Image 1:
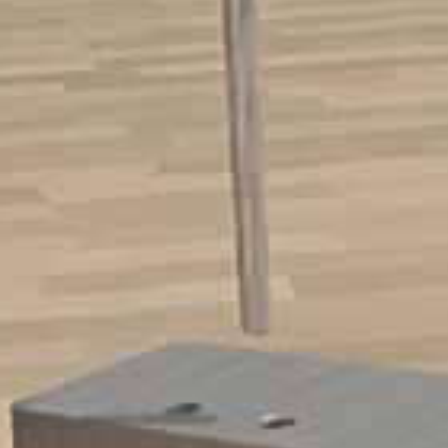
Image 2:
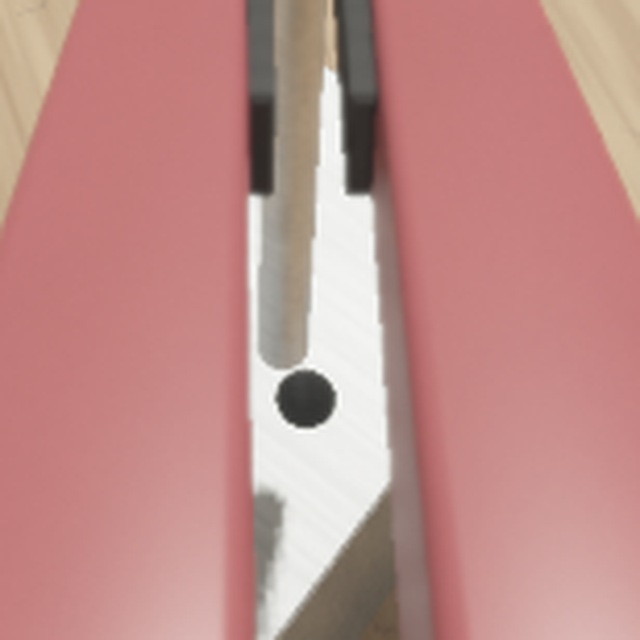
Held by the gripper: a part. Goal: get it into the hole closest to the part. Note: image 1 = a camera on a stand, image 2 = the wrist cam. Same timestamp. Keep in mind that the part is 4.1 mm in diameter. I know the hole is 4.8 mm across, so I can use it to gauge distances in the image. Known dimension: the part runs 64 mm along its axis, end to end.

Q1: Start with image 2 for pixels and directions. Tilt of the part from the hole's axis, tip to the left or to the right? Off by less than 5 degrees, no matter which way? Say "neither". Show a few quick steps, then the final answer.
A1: Tip at (282, 349)
30 mm back along its center line: (292, 120)
If it were straight, that would be at (290, 120)
The difference has a component of 1.5 px to the right
At about 14.55 px/mm, that's 1.5 / 14.55 = 0.1 mm
Its top leans asin(0.1 / 30) = 0° that way
=> neither
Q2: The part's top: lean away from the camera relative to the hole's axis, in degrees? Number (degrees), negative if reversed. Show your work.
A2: If it were straight, the part would be seen about 29° from end-on
It's seen about 29° from end-on
Its top leans 29 - 29 = 0°
=> 0
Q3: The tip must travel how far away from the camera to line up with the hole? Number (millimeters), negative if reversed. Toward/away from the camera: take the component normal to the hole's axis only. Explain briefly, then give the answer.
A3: Image 2: tip at (282, 349), hole at (305, 398)
Image 1: tip at (256, 333), hole at (277, 422)
Let g be the gap along the axis, d the offset away from image 2's camera, and s the offset to the right in image 2
s ≈ -2.0 mm
In image 2 it looks 3.3 mm out along the axis: 0.46 g + 0.89 d + 0.01 s = 3.3
In image 1 it looks 11.3 mm out along the axis: 0.96 g - 0.01 d - 0.27 s = 11.3
Solving: g = 11.2 mm, d = -2.1 mm
=> 2.1
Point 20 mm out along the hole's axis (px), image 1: (268, 267)
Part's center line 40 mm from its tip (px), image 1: (238, 12)
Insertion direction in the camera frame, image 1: [0.07, 0.94, 0.32]
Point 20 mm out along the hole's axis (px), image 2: (312, 264)
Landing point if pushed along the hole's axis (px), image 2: (279, 421)
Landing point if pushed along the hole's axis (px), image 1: (261, 419)
